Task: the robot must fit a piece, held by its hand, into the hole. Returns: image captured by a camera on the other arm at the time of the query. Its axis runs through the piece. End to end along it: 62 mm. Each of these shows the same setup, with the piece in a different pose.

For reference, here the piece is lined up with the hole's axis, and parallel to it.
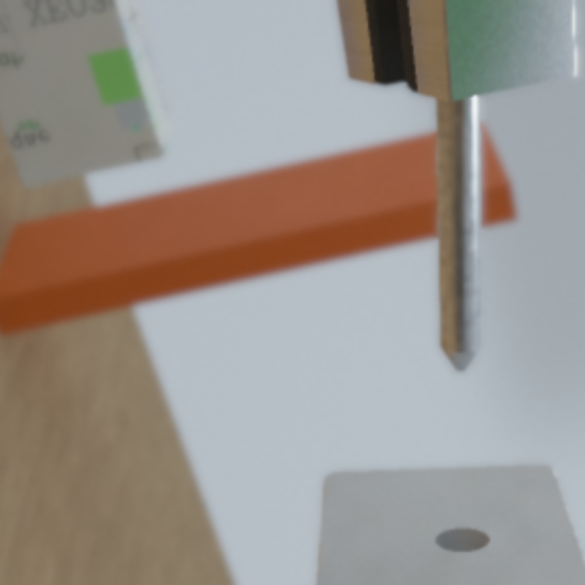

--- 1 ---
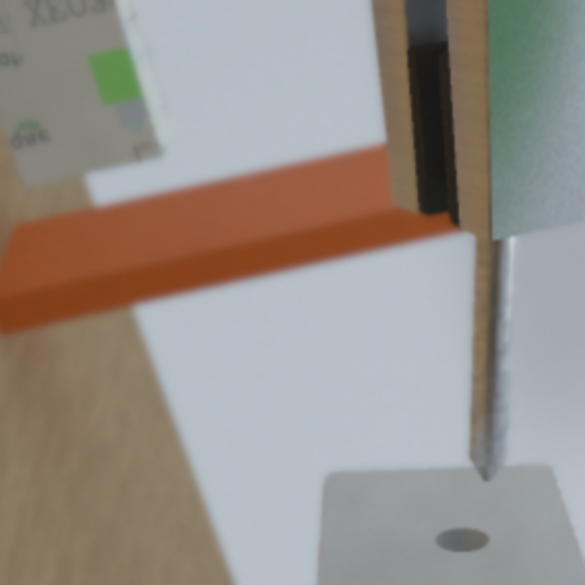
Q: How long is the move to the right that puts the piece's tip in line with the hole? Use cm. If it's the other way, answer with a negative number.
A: -0.3

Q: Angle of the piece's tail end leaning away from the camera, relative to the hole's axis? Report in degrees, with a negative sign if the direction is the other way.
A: 1.4

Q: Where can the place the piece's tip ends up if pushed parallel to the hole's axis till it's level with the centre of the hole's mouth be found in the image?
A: (487, 533)

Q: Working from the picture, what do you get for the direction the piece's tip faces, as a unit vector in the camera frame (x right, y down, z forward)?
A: [-0.04, 0.93, 0.38]
